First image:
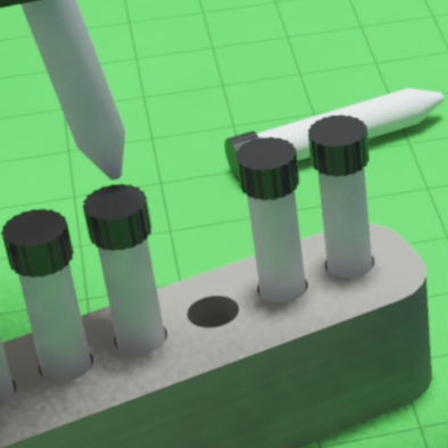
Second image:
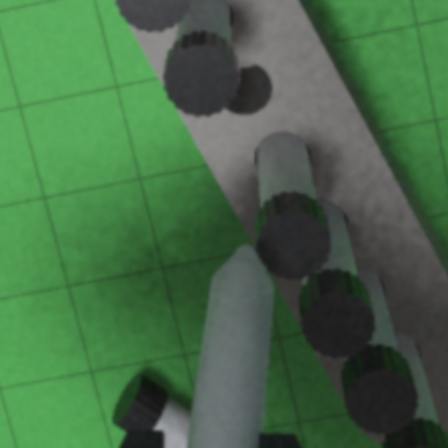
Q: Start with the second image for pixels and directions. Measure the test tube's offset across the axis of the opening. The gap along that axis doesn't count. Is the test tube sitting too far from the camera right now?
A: Yes
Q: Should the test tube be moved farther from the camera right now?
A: No
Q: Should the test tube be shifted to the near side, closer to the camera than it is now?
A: Yes
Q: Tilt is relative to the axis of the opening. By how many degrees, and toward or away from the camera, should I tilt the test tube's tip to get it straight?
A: 10 degrees, away from the camera.
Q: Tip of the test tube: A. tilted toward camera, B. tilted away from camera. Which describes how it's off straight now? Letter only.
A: A
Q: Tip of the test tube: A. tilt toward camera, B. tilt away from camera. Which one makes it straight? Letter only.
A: B
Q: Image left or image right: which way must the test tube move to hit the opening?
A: Image right
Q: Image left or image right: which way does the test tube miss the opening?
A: Image left
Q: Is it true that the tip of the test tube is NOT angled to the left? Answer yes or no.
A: yes
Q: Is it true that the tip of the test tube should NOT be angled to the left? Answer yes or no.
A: no
